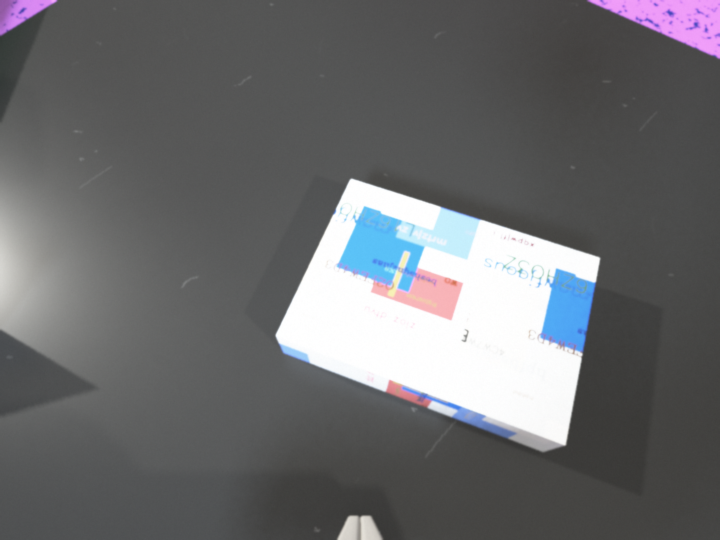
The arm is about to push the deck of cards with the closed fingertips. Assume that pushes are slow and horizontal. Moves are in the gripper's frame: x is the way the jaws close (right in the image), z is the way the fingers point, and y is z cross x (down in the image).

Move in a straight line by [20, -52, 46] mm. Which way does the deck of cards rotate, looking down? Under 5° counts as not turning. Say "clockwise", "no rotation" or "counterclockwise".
clockwise

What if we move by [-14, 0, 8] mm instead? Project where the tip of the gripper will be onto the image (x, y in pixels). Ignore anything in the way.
[309, 511]
